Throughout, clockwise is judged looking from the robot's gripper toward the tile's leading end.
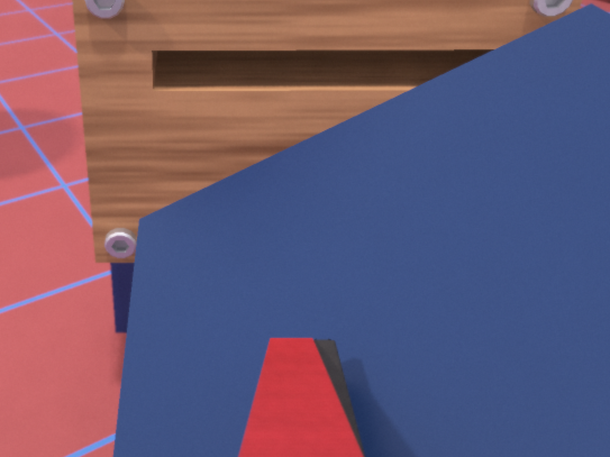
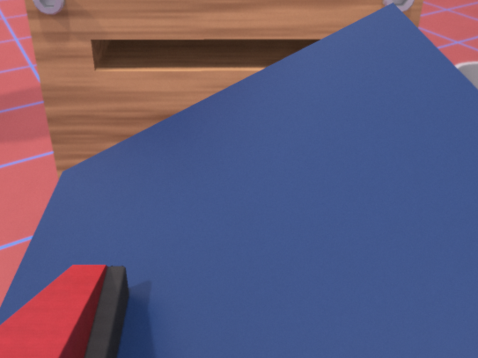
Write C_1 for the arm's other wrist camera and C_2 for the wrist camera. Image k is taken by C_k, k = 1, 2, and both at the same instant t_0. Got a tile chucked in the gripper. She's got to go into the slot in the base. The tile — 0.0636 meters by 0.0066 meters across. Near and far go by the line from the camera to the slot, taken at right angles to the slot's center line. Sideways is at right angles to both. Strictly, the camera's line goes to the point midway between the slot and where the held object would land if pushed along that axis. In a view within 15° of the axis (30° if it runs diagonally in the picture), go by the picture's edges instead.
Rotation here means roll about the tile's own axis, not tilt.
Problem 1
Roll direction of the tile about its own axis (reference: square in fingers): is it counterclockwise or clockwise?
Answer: Counterclockwise

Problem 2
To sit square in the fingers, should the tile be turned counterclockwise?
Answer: No

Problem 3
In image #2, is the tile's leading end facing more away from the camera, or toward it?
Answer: Away
